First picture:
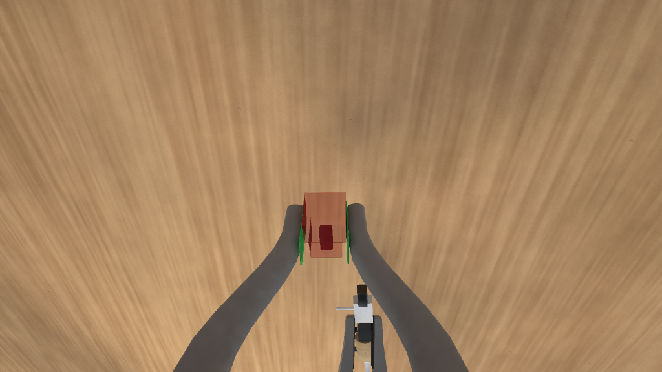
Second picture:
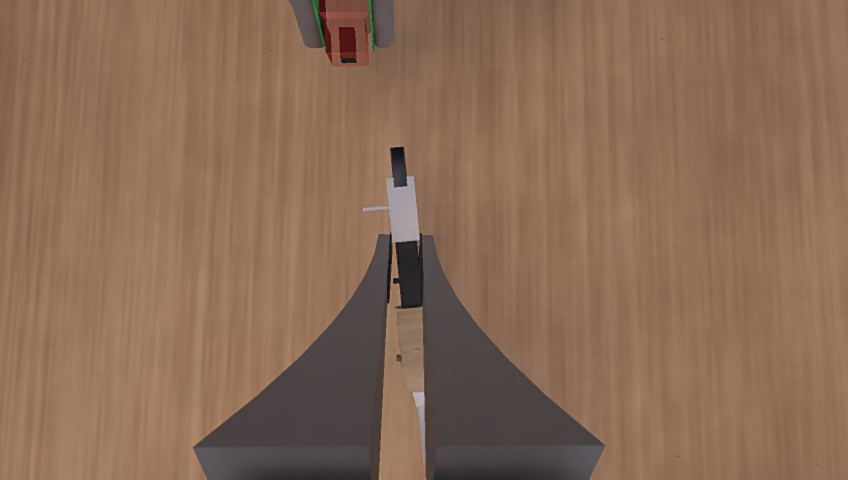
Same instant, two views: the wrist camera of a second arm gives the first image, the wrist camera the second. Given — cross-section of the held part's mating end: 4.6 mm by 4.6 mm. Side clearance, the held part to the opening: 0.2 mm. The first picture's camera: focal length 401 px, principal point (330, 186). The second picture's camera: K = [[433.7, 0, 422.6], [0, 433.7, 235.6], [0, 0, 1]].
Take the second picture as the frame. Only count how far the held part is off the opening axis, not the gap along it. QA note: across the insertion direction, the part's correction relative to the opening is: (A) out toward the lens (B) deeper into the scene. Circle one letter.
B
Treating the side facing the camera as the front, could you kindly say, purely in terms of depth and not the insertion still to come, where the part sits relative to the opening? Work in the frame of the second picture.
In front of it
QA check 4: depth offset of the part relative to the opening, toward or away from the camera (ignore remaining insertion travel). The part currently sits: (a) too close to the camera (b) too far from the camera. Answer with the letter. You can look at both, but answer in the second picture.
a
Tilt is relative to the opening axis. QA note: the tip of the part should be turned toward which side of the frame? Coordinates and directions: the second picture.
Right
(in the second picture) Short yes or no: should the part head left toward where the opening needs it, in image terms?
Yes
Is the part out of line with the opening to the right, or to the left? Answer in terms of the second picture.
right
